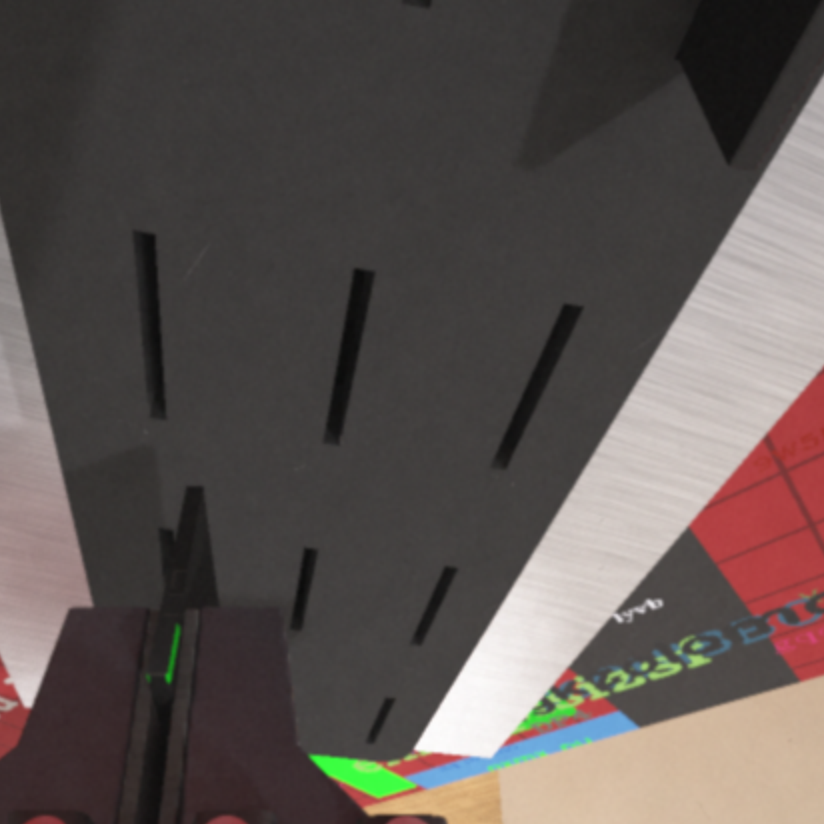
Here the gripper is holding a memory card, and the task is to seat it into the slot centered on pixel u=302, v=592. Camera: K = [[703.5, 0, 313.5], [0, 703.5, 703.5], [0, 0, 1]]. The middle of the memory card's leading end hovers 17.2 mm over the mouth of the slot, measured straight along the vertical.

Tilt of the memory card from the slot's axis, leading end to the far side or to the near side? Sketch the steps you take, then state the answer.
Leading end at (206, 562)
10 mm back along its center line: (198, 611)
If it were straight, that would be at (196, 621)
The difference has a component of 9.0 px to the near side
At about 4.53 px/mm, that's 9.0 / 4.53 = 2.0 mm
Its back end leans asin(2.0 / 10) = 12° that way, so its leading end points to the far side
=> Far side
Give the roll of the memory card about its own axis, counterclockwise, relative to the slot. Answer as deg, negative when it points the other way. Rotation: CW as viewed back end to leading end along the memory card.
+8
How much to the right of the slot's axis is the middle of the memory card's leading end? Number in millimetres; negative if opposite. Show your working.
Leading end at (206, 562), slot at (302, 592)
Gap along the axis ≈ 17.2 mm
Pushed straight in, it lands at (221, 473)
Its miss has a component of 94.0 px left
Scale that way ≈ 6.05 px/mm
Offset = 94.0 / 6.05 = 15.5 mm
=> -15.5
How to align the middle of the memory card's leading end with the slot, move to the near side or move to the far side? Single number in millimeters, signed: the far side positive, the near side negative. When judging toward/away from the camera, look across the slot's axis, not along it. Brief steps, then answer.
Leading end at (206, 562), slot at (302, 592)
Gap along the axis ≈ 17.2 mm
Pushed straight in, it lands at (221, 473)
Its miss has a component of 106.2 px to the near side
Scale that way ≈ 4.13 px/mm
Offset = 106.2 / 4.13 = 25.7 mm
=> +25.7
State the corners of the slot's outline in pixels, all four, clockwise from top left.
(304, 547), (318, 549), (301, 631), (289, 629)
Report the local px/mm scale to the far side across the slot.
3.4
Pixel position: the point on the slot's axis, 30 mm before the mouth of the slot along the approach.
(291, 739)
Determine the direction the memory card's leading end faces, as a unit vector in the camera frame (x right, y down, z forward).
[0.00, -0.76, 0.65]
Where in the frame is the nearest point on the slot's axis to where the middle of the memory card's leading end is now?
(296, 672)
